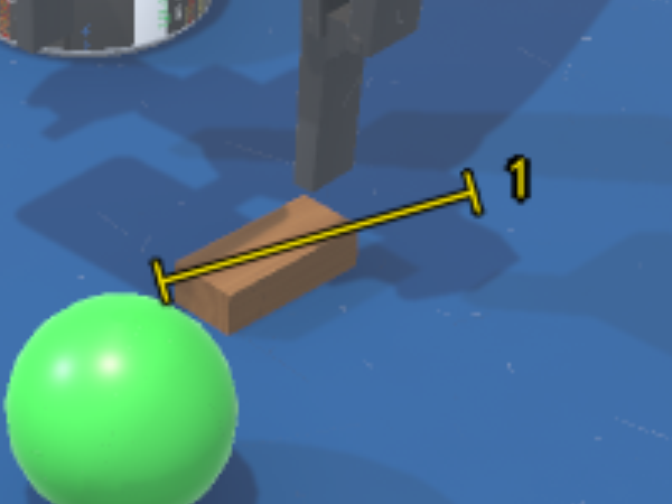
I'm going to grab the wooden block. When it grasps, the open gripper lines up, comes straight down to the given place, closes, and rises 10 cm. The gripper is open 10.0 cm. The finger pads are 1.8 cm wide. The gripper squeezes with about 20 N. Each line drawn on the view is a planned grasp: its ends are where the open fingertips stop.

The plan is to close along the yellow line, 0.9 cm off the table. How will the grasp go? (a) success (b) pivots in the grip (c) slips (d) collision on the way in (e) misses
a
